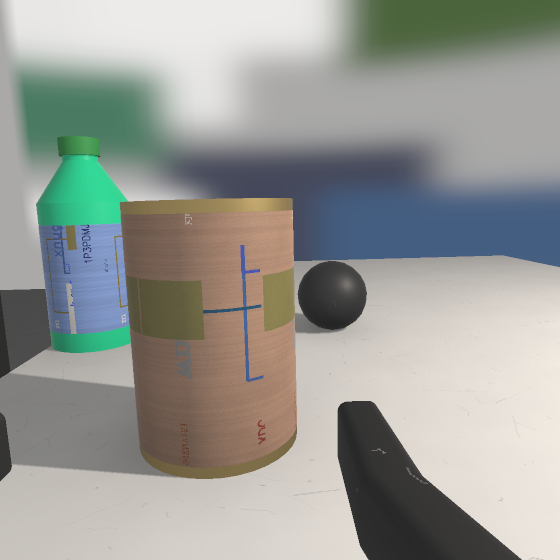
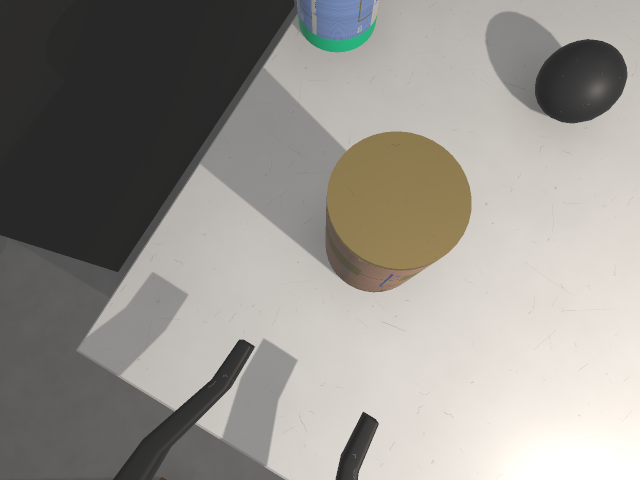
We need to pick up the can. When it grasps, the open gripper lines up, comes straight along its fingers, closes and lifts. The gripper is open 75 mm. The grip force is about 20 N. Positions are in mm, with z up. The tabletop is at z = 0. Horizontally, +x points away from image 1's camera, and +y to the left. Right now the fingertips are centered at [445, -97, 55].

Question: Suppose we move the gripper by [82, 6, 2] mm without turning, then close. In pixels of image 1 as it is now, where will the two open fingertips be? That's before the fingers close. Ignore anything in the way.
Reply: [113, 333] and [296, 329]

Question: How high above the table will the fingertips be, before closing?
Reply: 57 mm

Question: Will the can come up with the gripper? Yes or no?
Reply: No

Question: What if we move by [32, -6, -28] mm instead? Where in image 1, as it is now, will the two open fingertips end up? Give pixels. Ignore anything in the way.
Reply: [102, 474] and [345, 467]

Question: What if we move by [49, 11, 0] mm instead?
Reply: [63, 367] and [286, 361]
